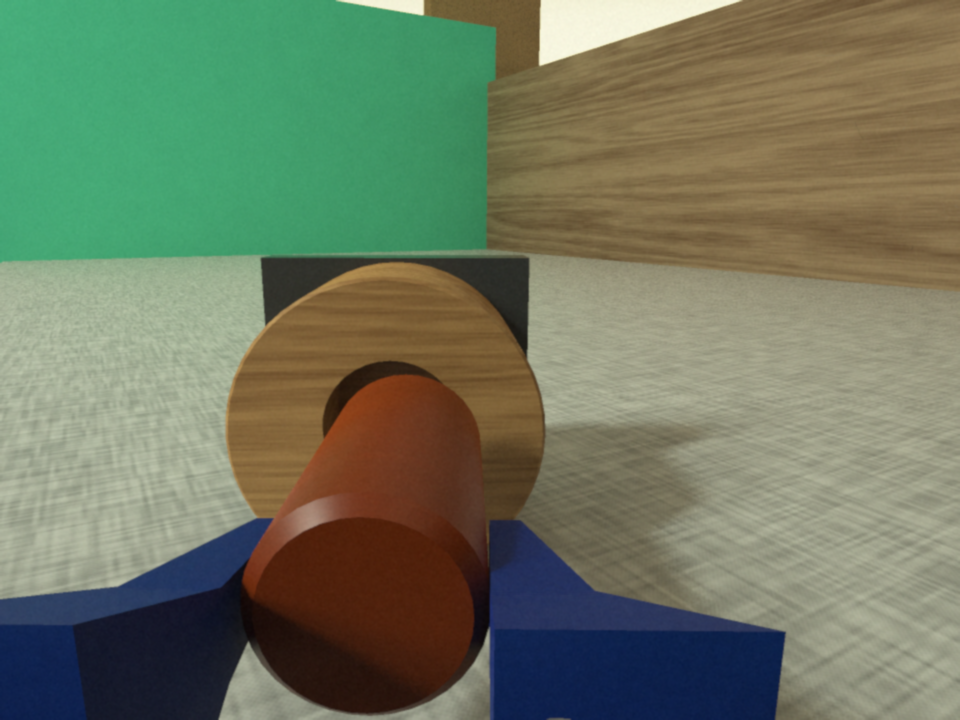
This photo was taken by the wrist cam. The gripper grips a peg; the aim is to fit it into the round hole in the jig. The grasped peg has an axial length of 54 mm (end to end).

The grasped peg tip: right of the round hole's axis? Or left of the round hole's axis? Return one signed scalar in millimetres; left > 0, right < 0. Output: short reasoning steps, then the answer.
Tip at (408, 442), round hole at (391, 427)
Gap along the axis ≈ 12.4 mm
Pushed straight in, it lands at (411, 421)
Its miss has a component of 18.3 px right
Scale that way ≈ 5.0 px/mm
Offset = 18.3 / 5.0 = 3.7 mm
Final answer: -3.7
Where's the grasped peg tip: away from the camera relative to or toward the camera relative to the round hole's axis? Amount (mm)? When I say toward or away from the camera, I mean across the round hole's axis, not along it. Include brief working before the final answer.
Tip at (408, 442), round hole at (391, 427)
Gap along the axis ≈ 12.4 mm
Pushed straight in, it lands at (411, 421)
Its miss has a component of 9.0 px toward the camera
Scale that way ≈ 4.75 px/mm
Offset = 9.0 / 4.75 = 1.9 mm
Final answer: toward, 1.9 mm
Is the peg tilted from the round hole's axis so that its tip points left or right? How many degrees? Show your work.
Tip at (408, 442)
50 mm back along its center line: (369, 597)
If it were straight, that would be at (385, 597)
The difference has a component of 16.4 px left
At about 9.24 px/mm, that's 16.4 / 9.24 = 1.8 mm
Its tail end leans asin(1.8 / 50) = 2° that way, so its tip points right
Final answer: right, 2°
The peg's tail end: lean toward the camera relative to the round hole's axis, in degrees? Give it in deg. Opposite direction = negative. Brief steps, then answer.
Tip at (408, 442)
50 mm back along its center line: (369, 597)
If it were straight, that would be at (385, 597)
The difference has a component of 3.1 px away from the camera
At about 8.29 px/mm, that's 3.1 / 8.29 = 0.4 mm
Its tail end leans asin(0.4 / 50) = 0° that way
Final answer: 0
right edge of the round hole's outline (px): (458, 439)
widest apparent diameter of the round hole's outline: 137 px
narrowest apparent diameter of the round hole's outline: 129 px
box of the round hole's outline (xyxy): [322, 361, 459, 490]
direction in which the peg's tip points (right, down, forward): [-0.02, -0.22, 0.98]
